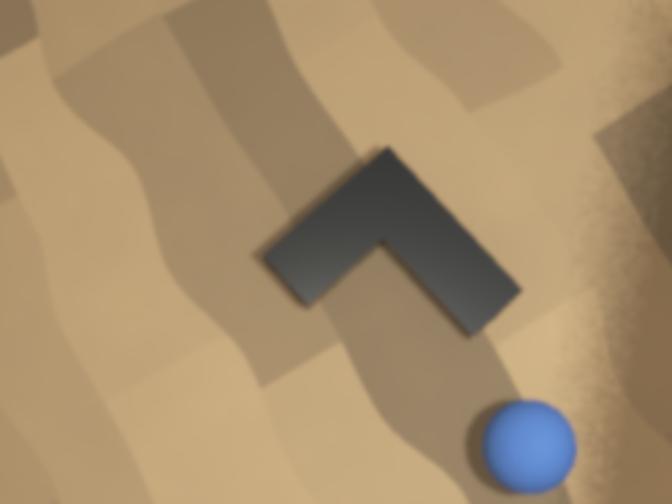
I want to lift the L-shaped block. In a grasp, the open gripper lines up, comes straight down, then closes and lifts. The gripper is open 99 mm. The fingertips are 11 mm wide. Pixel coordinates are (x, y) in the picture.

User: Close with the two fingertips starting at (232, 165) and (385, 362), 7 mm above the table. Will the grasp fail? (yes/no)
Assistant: no
